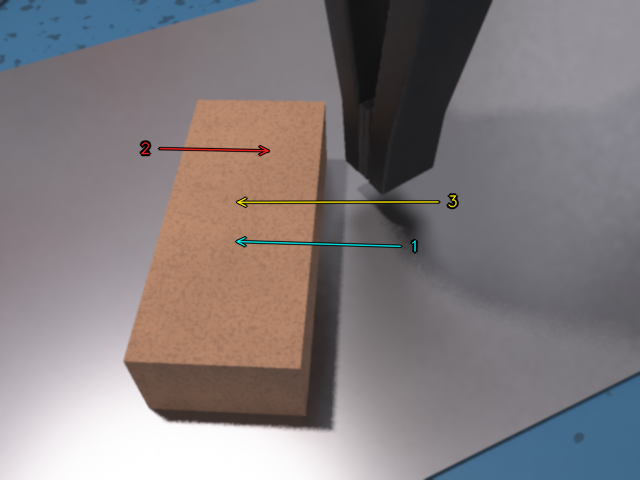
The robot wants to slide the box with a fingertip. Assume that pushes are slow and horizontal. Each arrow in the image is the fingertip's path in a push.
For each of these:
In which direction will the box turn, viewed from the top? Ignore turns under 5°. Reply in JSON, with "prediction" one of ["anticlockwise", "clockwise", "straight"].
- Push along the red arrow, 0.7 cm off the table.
{"prediction": "clockwise"}
